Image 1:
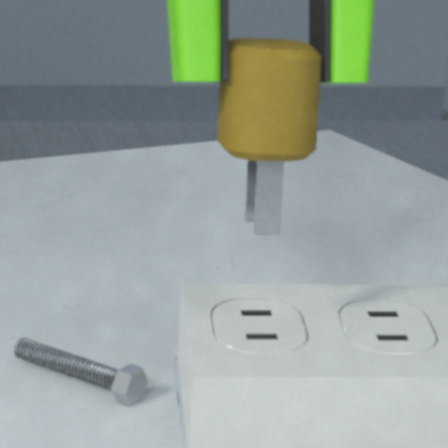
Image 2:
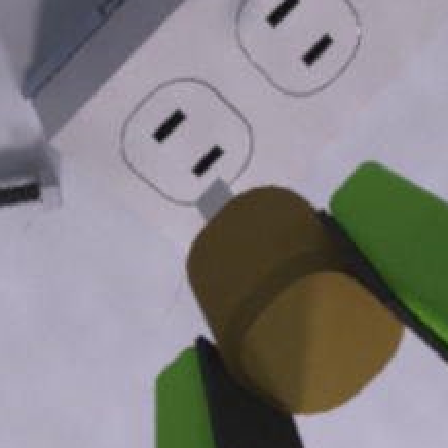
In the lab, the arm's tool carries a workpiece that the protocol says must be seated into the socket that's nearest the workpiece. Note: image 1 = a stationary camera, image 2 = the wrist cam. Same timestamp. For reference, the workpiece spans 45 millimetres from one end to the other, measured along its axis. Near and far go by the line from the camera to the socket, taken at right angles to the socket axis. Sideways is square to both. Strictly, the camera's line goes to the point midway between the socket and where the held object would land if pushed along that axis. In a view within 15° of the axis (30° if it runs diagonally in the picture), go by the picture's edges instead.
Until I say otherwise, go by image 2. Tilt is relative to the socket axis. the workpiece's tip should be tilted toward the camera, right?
yes

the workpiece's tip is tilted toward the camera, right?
no

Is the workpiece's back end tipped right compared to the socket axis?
no

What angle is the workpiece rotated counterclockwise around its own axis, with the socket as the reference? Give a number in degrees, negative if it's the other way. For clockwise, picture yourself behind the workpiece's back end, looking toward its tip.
4

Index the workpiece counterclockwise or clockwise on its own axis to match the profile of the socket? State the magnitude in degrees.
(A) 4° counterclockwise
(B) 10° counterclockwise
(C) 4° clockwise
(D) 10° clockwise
C

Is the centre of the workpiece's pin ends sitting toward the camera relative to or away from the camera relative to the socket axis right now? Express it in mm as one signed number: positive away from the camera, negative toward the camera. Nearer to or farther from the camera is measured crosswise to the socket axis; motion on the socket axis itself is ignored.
0

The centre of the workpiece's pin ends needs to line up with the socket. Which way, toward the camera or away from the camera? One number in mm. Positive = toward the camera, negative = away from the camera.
0

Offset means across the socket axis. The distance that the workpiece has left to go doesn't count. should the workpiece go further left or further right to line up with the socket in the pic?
further right

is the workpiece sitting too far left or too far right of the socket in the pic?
too far left
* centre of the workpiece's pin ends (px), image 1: (262, 227)
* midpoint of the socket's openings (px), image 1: (259, 324)
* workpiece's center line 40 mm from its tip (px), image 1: (270, 65)
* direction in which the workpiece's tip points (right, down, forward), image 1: [-0.05, 0.98, 0.21]
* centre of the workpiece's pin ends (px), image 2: (233, 211)
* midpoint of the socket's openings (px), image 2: (189, 144)
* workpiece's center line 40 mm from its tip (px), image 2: (309, 325)
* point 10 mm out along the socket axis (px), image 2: (205, 165)
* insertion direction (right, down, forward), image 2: [-0.23, -0.45, 0.86]
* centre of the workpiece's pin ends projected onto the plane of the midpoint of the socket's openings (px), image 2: (185, 148)
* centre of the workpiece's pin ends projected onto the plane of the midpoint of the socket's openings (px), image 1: (254, 324)
